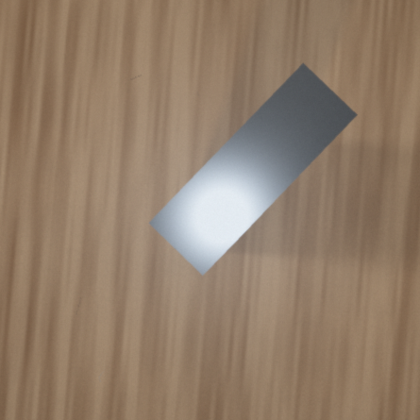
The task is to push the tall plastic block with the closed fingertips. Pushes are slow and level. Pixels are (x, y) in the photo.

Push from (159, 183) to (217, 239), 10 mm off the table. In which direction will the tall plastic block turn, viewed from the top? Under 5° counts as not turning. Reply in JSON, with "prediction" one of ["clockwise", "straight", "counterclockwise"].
{"prediction": "counterclockwise"}
